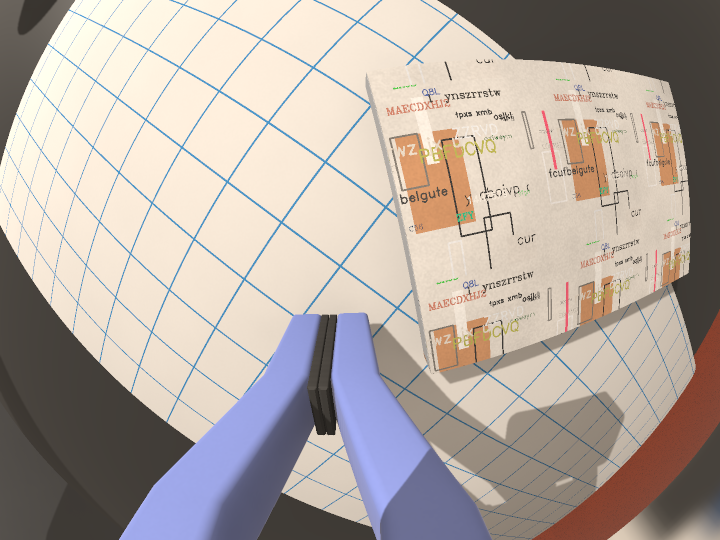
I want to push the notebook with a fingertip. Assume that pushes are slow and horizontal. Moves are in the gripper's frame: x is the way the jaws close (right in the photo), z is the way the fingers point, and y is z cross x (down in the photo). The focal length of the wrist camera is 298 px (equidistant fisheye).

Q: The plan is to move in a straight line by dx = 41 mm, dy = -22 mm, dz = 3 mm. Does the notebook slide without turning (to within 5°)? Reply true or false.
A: true

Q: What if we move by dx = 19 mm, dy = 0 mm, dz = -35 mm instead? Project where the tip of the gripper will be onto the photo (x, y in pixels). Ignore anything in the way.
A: (411, 426)

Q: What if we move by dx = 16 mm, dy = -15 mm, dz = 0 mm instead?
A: (385, 290)
